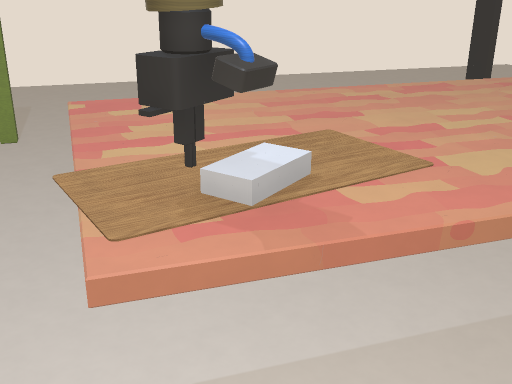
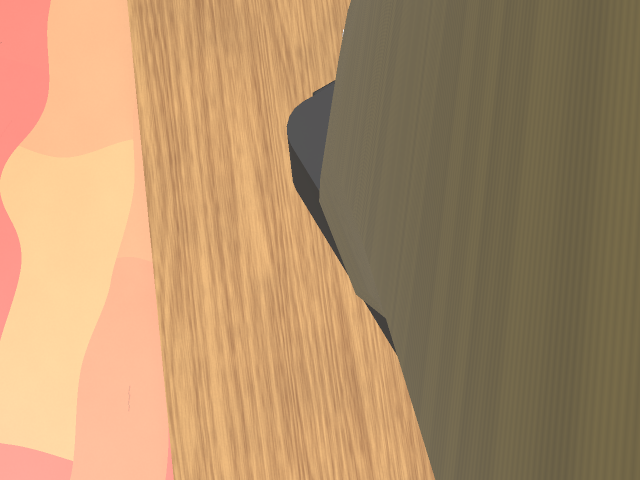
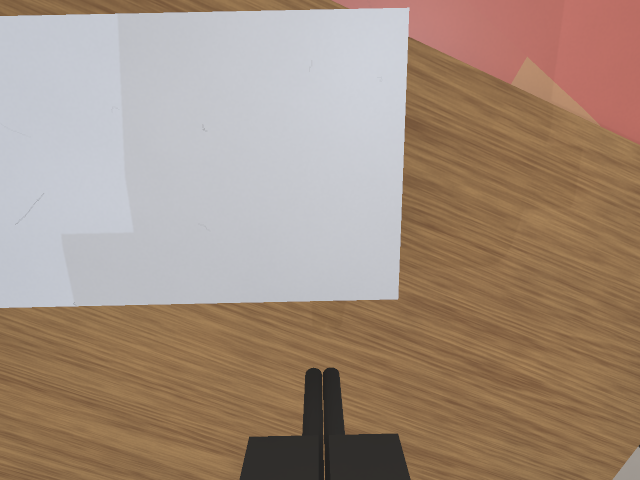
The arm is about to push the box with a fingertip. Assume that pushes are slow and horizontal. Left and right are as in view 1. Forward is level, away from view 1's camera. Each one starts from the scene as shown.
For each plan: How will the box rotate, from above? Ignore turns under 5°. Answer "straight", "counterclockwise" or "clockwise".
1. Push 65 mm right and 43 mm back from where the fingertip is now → counterclockwise
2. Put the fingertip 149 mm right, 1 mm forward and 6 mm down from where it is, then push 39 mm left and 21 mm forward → counterclockwise
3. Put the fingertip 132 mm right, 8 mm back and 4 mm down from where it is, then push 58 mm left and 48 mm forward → counterclockwise
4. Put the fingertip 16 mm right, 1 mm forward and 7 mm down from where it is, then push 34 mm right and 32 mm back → counterclockwise
